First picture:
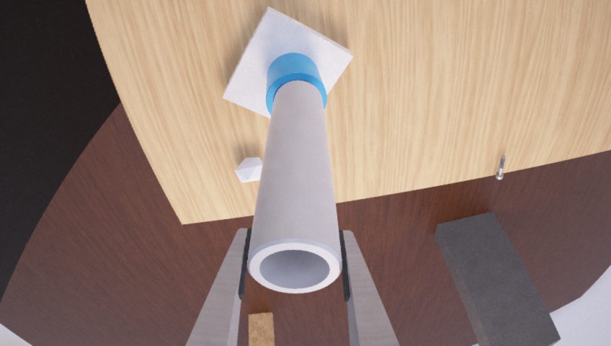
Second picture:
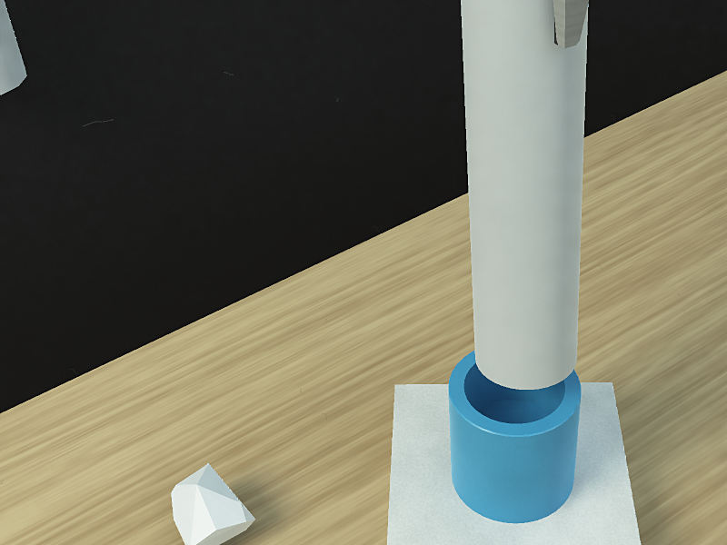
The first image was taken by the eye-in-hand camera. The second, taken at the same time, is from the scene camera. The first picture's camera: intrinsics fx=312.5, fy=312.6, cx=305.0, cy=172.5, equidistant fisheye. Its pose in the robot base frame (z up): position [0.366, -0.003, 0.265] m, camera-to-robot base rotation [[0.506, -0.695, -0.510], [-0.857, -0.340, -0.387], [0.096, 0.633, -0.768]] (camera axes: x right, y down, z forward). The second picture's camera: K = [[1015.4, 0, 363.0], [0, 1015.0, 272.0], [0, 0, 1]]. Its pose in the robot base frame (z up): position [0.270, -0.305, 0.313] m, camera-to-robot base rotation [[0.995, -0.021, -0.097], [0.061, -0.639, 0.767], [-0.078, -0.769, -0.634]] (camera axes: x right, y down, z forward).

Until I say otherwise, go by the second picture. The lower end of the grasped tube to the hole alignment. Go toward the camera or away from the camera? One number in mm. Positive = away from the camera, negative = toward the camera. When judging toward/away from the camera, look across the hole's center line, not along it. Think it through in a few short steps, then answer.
The second picture: tip at x=525, y=356, hole at x=514, y=386
The first picture: tip at x=298, y=103, hole at x=296, y=100
Let g be the gap along the axis, d the offset away from the second picture's camera, and s the offset to the right in the second picture
s ≈ 3.5 mm
In the second picture it looks 9.8 mm out along the axis: 0.69 g + 0.72 d - 0.01 s = 9.8
In the first picture it looks 1.7 mm out along the axis: 0.45 g - 0.6 d - 0.66 s = 1.7
Solving: g = 11.9 mm, d = 2.2 mm
Answer: -2.2

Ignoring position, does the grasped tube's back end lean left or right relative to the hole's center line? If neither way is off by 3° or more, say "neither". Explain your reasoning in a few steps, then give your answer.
Tip at x=525, y=356
50 mm back along its center line: x=525, y=227
If it were straight, that would be at x=529, y=236
The difference has a component of 4.6 px left
At about 3.38 px/mm, that's 4.6 / 3.38 = 1.4 mm
Its back end leans asin(1.4 / 50) = 2° that way, so its tip points right
Answer: neither

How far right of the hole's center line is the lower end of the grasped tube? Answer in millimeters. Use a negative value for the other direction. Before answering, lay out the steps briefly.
Tip at x=525, y=356, hole at x=514, y=386
Gap along the axis ≈ 11.9 mm
Pushed straight in, it lands at x=524, y=381
Its miss has a component of 10.5 px right
Scale that way ≈ 3.01 px/mm
Offset = 10.5 / 3.01 = 3.5 mm
Answer: 3.5

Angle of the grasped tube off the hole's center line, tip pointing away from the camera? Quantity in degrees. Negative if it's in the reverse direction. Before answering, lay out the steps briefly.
If it were straight, the grasped tube would be seen about 46° from end-on
It's seen about 51° from end-on
Its back end leans 51 - 46 = 5° away from the camera, so its tip points toward the camera
Answer: -5
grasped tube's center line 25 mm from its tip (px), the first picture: x=297, y=120
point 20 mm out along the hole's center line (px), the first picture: x=298, y=114
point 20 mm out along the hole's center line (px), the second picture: x=515, y=342
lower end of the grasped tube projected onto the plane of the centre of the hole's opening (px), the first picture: x=296, y=95

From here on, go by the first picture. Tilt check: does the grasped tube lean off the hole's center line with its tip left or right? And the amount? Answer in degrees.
5° right
